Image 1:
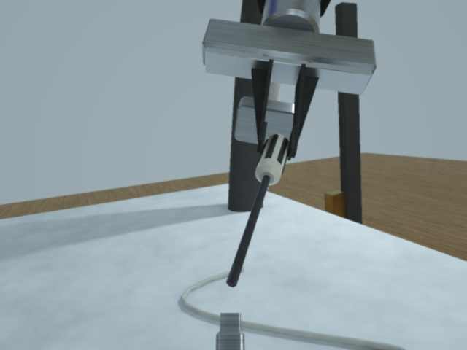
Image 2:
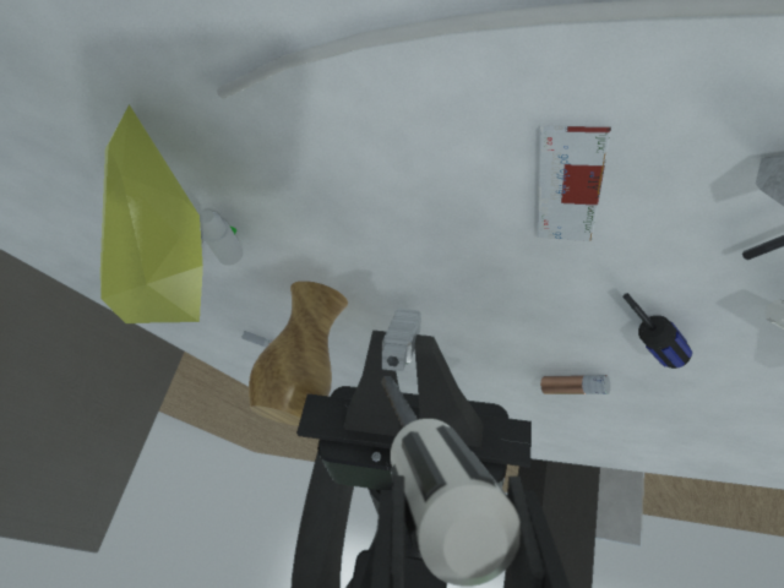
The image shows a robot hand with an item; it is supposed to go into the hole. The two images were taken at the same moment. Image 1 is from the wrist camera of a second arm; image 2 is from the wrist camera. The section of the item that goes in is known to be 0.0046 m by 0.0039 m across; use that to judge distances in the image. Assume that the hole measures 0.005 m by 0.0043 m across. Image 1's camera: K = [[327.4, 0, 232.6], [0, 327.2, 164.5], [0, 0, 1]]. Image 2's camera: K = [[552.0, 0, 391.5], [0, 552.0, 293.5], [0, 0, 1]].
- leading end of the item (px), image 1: (231, 284)
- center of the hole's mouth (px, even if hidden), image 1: (230, 314)
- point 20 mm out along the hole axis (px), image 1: (230, 264)
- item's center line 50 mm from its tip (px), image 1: (257, 204)
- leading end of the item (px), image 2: (387, 381)
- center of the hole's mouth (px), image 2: (392, 361)
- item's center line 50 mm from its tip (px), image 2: (408, 420)
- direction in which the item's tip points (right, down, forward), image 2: [-0.12, -0.04, 0.99]
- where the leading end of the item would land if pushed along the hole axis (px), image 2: (393, 365)
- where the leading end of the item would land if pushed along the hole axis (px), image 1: (230, 313)
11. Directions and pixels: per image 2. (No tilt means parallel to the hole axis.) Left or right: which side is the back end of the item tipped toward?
Right
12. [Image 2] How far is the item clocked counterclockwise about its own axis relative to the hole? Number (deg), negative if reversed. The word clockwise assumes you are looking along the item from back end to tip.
4
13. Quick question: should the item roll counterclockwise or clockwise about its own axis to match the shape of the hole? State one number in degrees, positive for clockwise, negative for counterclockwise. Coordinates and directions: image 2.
4
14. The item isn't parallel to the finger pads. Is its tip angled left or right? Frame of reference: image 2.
left
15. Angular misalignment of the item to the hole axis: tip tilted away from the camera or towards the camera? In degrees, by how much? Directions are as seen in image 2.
away, 24 degrees
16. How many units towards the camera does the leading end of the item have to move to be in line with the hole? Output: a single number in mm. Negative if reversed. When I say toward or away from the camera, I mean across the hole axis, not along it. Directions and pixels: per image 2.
2
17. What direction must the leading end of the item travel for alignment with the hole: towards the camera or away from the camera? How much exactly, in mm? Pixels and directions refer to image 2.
towards, 2 mm
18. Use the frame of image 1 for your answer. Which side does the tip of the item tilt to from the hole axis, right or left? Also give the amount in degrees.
left, 16 degrees
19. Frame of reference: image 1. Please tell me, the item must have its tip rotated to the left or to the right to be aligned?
To the right.
